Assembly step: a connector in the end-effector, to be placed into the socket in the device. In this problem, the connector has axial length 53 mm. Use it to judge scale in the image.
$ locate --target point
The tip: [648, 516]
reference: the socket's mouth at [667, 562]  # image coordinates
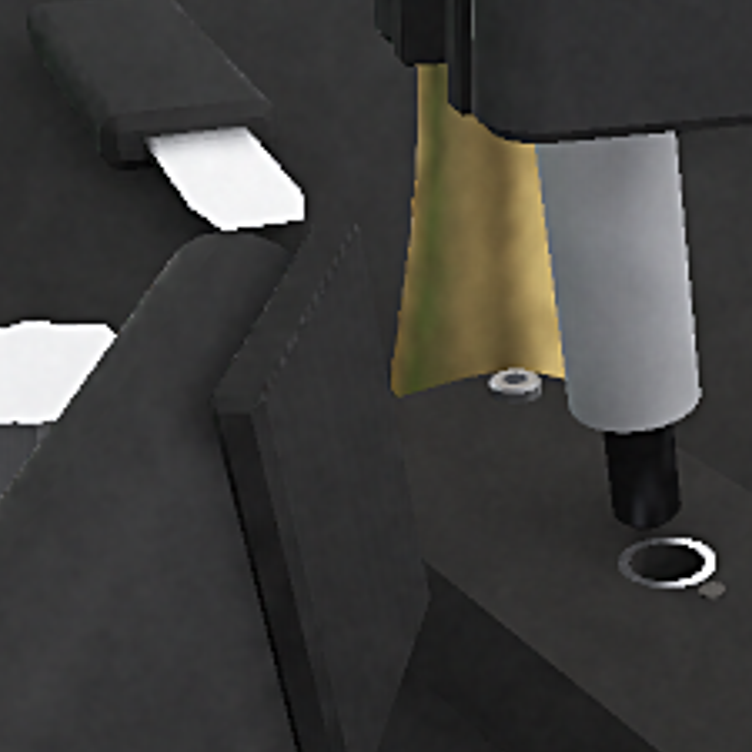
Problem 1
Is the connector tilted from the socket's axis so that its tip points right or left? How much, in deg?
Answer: 5° right

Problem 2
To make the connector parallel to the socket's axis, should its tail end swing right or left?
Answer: Right

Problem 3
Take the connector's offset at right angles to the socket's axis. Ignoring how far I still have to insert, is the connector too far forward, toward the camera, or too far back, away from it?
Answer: It's too far back.

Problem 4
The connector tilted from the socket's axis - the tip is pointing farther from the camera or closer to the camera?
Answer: Farther

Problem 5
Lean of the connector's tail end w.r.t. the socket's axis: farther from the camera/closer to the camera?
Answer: Closer

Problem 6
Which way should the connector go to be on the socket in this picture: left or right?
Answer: right

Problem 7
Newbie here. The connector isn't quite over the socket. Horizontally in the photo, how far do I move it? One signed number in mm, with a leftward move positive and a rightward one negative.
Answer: -1.5 mm
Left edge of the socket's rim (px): [629, 563]
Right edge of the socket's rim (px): [705, 561]
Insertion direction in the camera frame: [-0.04, 0.91, 0.42]
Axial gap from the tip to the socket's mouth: 0.7 mm
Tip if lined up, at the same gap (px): [667, 554]
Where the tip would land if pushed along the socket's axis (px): [648, 524]
